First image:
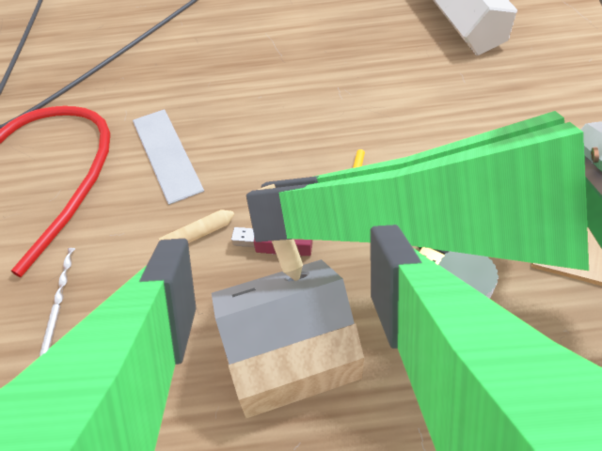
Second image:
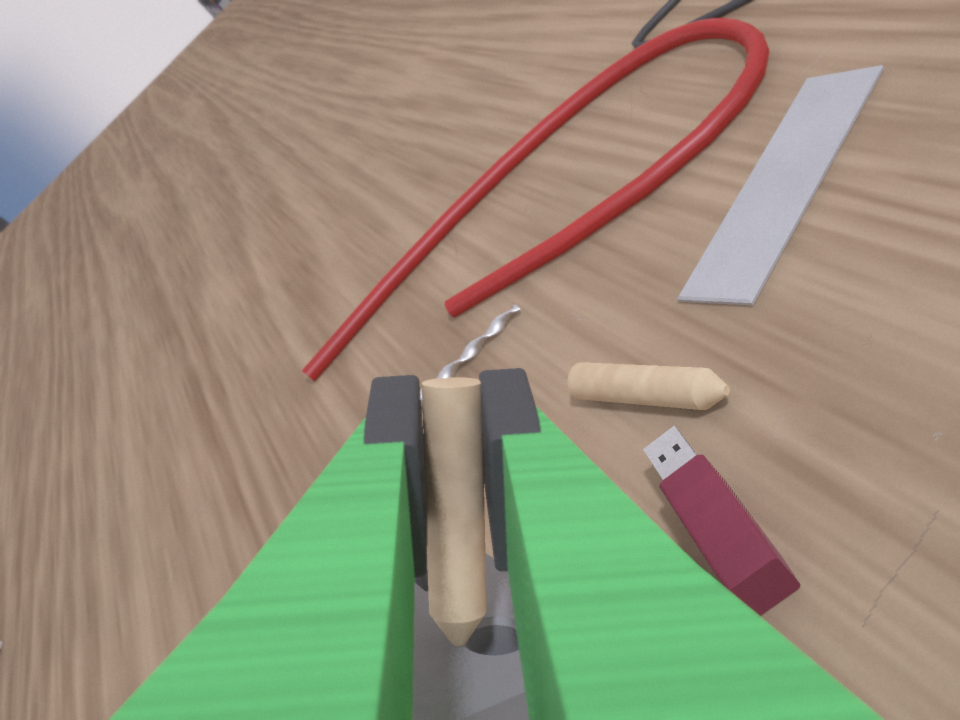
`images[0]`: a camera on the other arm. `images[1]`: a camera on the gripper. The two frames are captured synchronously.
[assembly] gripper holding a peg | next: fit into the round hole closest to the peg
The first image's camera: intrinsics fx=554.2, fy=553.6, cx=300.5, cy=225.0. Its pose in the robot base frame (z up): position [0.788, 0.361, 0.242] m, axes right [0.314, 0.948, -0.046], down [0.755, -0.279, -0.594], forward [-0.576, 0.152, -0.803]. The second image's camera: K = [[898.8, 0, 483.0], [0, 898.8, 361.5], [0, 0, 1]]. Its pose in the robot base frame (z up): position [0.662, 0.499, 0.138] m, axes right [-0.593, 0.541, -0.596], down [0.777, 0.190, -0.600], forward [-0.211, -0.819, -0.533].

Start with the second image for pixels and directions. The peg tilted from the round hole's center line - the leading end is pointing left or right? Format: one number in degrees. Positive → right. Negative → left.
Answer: -1
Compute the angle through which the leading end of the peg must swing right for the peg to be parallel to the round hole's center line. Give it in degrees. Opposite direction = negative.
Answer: 1
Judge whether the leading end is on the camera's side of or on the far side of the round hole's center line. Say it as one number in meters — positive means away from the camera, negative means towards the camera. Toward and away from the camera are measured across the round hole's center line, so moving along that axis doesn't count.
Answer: -0.0022
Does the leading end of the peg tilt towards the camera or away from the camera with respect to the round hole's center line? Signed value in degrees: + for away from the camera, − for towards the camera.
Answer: -6
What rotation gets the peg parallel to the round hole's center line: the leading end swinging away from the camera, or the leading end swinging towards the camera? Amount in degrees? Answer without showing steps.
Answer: away, 6°
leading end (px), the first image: [297, 279]
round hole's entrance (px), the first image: [296, 276]
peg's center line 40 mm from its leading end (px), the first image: [265, 191]
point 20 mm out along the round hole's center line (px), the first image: [285, 233]
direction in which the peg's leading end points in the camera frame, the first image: [0.33, 0.93, 0.15]
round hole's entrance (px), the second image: [495, 635]
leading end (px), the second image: [458, 643]
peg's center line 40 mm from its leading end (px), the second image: [452, 393]
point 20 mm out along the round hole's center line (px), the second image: [491, 519]
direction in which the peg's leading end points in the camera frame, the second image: [0.02, 0.99, 0.15]
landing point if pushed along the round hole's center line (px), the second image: [458, 644]
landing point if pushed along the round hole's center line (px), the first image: [297, 280]
